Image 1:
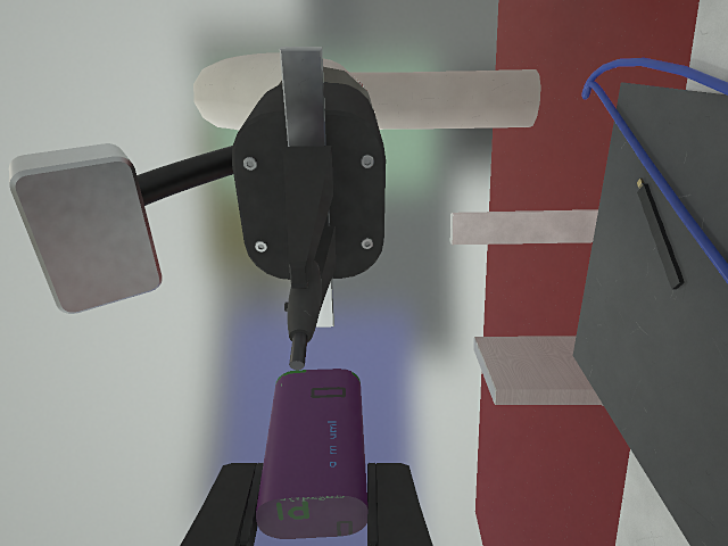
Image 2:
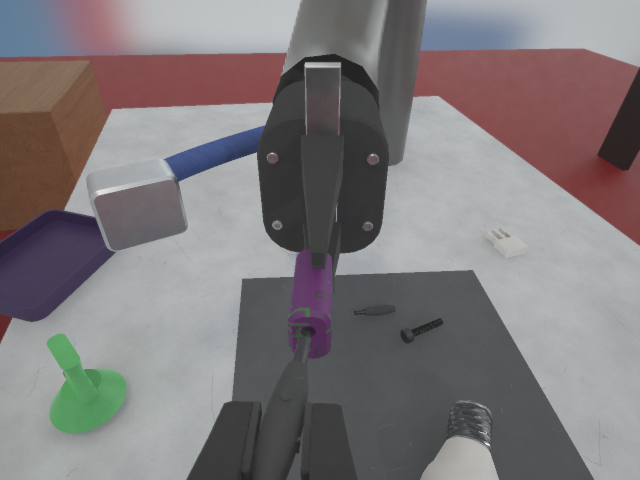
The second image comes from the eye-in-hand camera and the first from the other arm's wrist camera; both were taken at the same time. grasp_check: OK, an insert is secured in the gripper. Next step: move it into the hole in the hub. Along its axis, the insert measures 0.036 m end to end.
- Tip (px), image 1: (296,365)
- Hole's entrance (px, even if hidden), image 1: (306,384)
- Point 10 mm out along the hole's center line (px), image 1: (309,353)
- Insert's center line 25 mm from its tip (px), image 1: (305,291)
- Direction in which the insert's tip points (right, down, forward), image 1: [0.02, 0.64, -0.77]
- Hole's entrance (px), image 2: (308,331)
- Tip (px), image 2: (305,340)
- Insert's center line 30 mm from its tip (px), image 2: (273,458)
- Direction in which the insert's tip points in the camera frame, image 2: [0.18, -0.54, 0.82]
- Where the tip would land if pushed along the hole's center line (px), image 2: (306,324)
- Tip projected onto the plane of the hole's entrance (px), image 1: (295,383)
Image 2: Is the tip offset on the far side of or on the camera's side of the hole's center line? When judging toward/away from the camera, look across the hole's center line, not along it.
Camera's side
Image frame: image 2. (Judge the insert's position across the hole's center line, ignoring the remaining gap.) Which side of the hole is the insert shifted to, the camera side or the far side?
The camera side, 2.6 mm.
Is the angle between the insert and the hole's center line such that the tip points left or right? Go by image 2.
Right
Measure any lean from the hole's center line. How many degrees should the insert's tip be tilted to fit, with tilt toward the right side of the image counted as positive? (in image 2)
-9°
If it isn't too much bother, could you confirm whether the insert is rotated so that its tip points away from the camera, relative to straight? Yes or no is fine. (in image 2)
No
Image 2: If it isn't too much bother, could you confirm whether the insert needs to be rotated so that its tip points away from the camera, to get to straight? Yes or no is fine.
Yes
